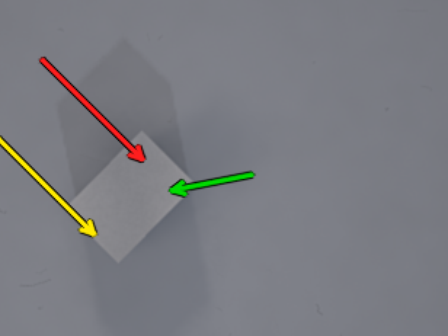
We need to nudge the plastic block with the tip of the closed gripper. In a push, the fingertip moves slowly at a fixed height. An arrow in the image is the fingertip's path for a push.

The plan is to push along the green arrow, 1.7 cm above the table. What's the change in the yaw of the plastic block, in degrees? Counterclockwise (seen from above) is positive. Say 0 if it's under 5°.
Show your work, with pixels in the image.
The push goes from [251, 174] to [172, 190].
In the image, it goes mostly left.
The center of mass is at [132, 197].
The push's line passes through the center of mass.
Pushing left, through the center of mass, slides it with almost no turn.
Answer: 0
